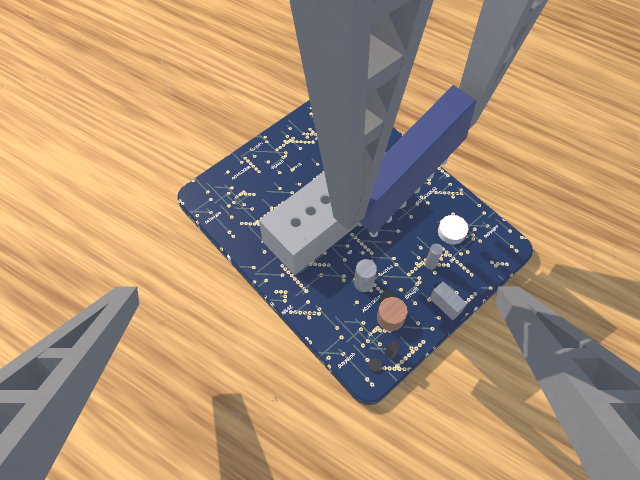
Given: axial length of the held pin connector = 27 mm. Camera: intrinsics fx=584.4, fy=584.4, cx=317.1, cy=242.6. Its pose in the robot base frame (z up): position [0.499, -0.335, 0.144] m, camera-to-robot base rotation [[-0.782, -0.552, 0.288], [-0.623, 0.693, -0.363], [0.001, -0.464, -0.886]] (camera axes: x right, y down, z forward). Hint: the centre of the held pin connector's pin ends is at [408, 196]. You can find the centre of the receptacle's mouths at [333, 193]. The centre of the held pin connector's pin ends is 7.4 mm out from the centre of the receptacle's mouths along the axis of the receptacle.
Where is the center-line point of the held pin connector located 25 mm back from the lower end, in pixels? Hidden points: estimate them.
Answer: [413, 148]

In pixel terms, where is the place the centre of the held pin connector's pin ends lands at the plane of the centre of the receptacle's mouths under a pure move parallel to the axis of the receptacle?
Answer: [404, 212]

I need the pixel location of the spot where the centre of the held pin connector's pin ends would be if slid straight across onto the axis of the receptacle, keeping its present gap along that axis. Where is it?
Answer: [333, 177]

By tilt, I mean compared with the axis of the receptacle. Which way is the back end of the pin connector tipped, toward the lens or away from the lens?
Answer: Toward the lens

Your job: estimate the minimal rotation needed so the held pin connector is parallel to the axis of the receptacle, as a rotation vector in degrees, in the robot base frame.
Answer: [11, 1, 0]

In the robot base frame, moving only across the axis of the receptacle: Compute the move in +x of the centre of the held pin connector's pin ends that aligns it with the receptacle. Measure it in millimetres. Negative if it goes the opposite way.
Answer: +17.8

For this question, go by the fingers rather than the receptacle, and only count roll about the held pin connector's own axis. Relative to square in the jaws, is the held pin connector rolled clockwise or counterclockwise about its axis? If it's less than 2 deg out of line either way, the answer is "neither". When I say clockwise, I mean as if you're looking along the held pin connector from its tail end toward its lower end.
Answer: neither

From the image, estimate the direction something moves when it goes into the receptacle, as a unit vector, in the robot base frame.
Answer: [0.00, 0.00, -1.00]

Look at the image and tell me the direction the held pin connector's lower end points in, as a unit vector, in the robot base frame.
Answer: [0.01, -0.19, -0.98]

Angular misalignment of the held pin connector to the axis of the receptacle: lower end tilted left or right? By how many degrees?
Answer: Right, 4.8 deg

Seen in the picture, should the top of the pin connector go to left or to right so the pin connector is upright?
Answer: right

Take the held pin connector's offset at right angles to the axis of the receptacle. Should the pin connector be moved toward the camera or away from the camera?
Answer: away from the camera

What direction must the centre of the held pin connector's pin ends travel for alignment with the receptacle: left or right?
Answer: Left

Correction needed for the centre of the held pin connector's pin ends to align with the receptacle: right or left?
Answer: Left

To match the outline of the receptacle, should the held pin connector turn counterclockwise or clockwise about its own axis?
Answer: Clockwise

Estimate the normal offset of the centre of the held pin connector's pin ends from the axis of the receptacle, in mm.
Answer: 19.1 mm
